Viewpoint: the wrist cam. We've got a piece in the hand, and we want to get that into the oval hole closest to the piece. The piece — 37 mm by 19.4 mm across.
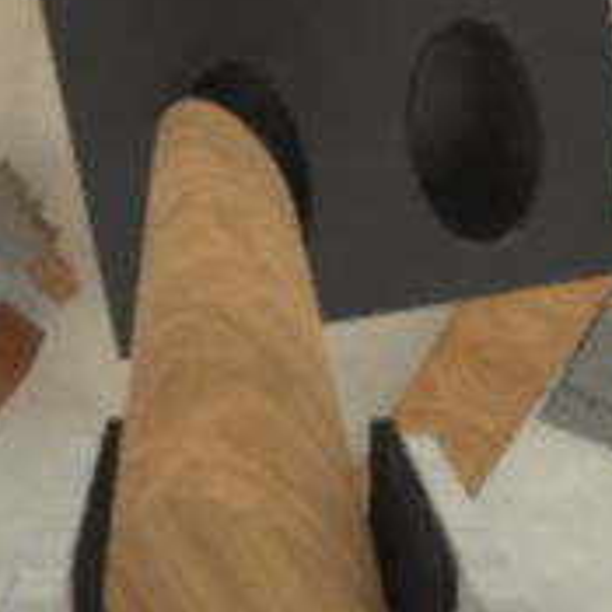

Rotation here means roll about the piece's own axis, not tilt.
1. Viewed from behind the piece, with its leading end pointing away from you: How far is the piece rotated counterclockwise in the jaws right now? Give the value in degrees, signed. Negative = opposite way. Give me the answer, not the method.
28.0
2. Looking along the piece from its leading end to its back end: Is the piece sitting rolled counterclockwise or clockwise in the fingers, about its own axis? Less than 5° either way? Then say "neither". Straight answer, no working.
clockwise
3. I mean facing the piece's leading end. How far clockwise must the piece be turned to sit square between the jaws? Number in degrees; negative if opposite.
-28.0
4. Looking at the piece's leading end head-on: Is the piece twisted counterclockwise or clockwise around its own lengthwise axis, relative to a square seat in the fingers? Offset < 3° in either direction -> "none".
clockwise
